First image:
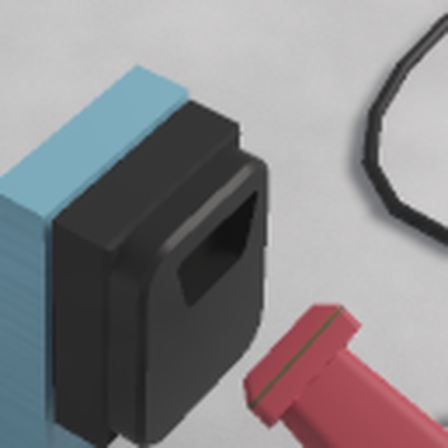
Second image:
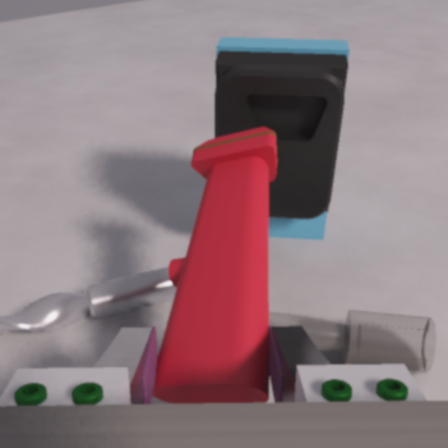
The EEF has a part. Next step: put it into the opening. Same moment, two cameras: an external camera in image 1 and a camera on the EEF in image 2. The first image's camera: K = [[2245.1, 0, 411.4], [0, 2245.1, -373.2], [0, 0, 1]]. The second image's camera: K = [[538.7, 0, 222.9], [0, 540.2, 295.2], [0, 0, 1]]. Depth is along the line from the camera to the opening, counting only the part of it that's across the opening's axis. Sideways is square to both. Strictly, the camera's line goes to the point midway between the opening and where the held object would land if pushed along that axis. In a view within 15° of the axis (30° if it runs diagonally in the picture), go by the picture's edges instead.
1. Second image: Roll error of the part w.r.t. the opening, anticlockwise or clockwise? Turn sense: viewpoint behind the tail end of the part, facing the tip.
anticlockwise
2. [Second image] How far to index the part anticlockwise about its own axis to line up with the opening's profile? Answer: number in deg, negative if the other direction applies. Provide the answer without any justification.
-21.1
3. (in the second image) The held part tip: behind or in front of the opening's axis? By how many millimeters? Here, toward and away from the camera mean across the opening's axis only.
behind, 1 mm
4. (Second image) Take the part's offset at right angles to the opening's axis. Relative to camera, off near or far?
Far
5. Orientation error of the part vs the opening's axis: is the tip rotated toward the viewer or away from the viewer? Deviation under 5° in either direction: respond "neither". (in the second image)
toward
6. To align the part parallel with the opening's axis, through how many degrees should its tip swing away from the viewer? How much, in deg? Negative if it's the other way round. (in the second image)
23.6
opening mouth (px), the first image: [217, 253]
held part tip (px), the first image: [275, 346]
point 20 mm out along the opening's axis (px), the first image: [305, 300]
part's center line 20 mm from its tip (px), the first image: [357, 427]
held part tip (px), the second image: [241, 146]
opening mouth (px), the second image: [285, 118]
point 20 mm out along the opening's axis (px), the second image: [284, 143]
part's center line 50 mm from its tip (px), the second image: [220, 301]
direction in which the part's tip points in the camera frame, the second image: [0.12, -0.88, 0.47]
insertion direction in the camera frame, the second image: [0.11, -0.61, 0.78]
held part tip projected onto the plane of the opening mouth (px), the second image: [247, 118]
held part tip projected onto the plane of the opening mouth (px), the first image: [179, 294]
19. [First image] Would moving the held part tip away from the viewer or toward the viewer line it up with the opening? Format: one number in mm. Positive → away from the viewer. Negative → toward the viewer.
7
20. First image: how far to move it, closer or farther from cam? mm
farther, 7 mm
